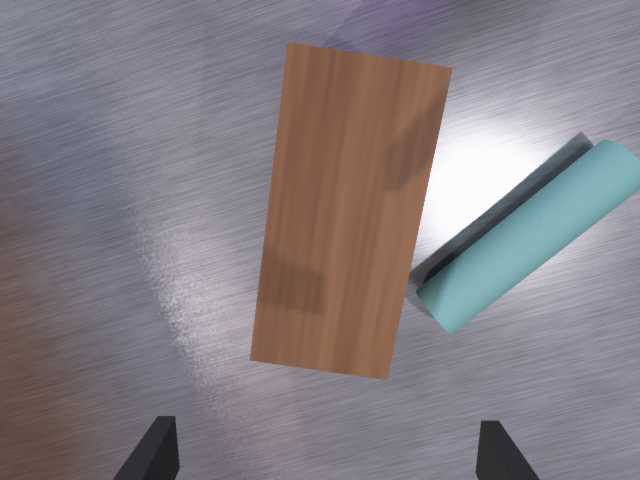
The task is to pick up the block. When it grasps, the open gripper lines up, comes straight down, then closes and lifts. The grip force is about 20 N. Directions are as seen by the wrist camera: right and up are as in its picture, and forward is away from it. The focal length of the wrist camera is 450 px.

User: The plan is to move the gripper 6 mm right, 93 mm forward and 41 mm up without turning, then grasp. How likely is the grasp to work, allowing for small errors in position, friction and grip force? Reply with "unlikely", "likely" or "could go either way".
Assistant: likely
